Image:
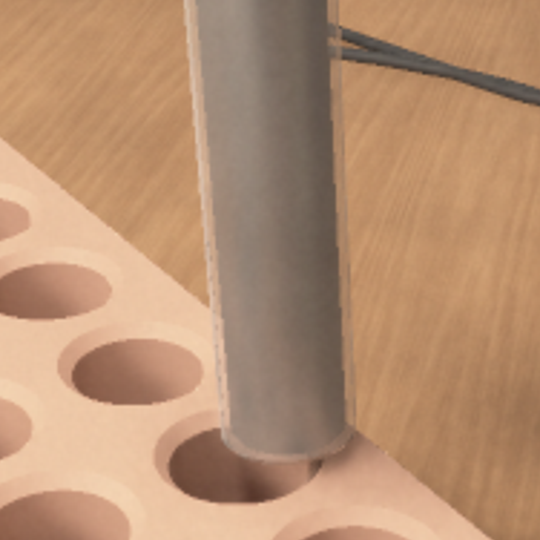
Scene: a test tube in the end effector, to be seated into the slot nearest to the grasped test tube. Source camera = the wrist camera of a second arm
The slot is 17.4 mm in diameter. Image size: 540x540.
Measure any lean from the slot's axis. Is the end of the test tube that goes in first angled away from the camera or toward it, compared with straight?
toward

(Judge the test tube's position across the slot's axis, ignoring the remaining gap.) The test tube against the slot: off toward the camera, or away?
away

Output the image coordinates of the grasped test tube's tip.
(289, 436)

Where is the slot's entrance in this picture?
(238, 453)

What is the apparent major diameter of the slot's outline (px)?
141 px

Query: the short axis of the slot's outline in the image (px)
81 px

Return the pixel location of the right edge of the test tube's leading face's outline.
(350, 432)

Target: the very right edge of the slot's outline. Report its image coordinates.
(309, 452)

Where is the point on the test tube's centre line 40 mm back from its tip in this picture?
(269, 119)

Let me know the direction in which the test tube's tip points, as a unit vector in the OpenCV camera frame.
[0.04, 0.87, 0.48]

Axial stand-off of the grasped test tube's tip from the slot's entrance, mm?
1 mm

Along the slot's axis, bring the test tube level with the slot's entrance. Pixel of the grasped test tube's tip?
(289, 443)

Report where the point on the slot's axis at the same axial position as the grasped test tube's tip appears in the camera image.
(238, 445)

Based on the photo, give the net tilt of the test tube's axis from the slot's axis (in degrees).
8 degrees
